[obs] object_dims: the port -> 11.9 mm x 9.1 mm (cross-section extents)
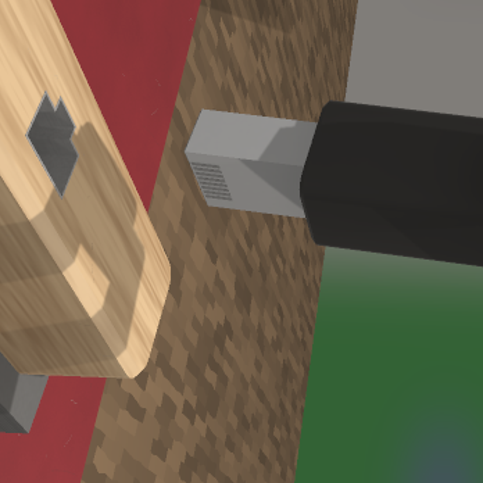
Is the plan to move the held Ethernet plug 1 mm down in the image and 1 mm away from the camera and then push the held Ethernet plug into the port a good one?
Not yet. That move goes the wrong way. Swing the held Ethernet plug's rear end 5° up in the image and 4° away from the camera, pivoting on its tip. Twist it 4° clockwise, as seen from its rear end. Move the held Ethernet plug 1 mm up in the image and 1 mm away from the camera. Then guide it straight in.
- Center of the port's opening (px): (53, 146)
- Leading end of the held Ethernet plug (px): (203, 158)
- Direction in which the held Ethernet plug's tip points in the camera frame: [-0.99, -0.12, 0.09]
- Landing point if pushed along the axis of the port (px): (51, 153)
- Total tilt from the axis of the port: 6°
